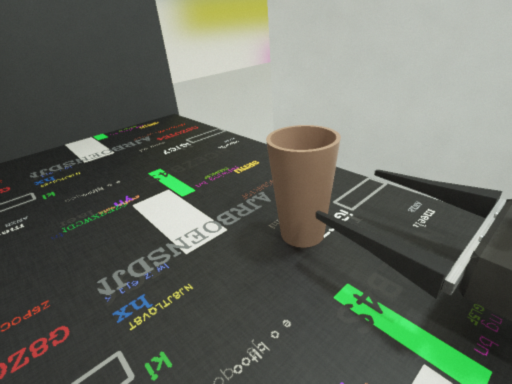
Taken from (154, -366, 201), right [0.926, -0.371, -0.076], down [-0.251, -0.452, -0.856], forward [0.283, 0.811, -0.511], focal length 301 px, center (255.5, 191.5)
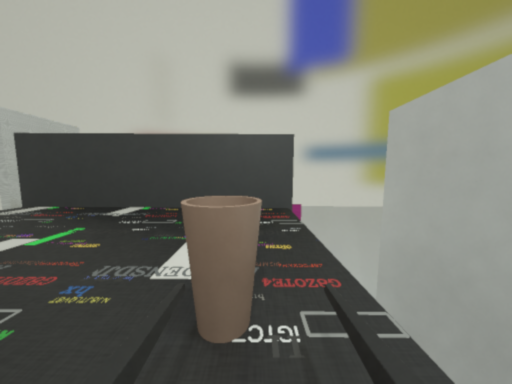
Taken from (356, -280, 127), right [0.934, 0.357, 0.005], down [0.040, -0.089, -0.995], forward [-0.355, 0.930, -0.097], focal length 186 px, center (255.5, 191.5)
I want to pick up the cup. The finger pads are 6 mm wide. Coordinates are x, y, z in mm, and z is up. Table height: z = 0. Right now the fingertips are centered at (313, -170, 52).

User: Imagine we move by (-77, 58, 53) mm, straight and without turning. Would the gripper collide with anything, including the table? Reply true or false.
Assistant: true

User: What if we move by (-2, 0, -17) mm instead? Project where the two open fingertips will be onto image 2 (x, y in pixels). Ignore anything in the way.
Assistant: (183, 310) and (320, 311)

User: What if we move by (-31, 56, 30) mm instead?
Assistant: (199, 219) and (293, 220)

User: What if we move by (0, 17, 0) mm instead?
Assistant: (201, 274) and (324, 274)
